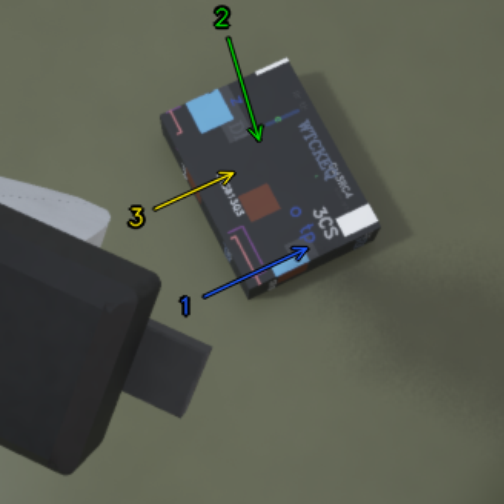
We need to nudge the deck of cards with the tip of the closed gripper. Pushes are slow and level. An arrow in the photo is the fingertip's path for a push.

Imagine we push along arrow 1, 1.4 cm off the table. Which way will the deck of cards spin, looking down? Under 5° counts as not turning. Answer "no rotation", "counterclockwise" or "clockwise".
counterclockwise
